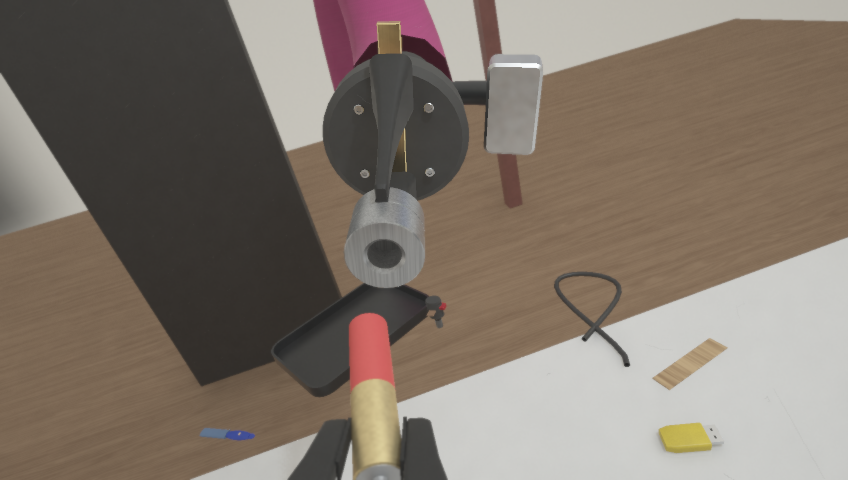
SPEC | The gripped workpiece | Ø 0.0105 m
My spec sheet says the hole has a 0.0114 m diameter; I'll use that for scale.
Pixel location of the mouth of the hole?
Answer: (384, 256)
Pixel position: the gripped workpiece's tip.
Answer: (368, 326)
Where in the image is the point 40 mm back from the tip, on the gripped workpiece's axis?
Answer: (378, 461)
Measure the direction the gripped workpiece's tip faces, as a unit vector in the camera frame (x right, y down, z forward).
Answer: [-0.15, -0.53, 0.83]
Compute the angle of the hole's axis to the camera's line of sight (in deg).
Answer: 35°
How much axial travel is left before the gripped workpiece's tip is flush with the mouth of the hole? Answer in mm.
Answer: 30 mm
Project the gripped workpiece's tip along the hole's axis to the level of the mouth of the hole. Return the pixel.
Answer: (376, 264)
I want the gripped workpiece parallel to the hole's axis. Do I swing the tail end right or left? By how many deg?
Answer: Left, 8°
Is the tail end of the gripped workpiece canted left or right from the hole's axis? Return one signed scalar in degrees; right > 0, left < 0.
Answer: 8
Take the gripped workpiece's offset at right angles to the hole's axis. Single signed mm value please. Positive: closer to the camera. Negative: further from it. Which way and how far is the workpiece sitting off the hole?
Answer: -3
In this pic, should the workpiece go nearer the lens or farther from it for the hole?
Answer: Nearer
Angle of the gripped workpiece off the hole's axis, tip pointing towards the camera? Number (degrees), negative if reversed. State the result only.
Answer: -1
